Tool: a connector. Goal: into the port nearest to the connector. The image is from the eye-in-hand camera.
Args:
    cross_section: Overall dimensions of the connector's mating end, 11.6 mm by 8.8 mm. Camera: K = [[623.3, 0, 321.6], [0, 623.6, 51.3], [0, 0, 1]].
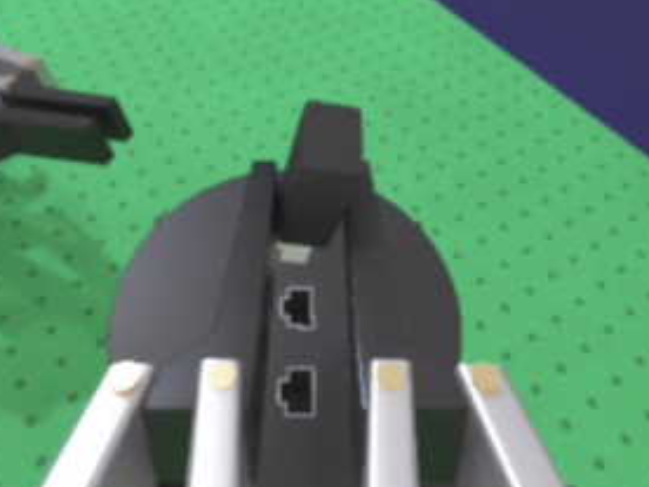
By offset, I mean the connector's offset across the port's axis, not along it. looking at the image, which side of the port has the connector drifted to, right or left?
left

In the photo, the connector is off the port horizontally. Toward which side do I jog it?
The right side

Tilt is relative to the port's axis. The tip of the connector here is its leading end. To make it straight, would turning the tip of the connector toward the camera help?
Yes

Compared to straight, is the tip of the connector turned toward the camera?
No

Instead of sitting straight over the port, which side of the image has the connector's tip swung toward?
Left

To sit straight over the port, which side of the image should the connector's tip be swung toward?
Right

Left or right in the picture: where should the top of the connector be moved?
Left
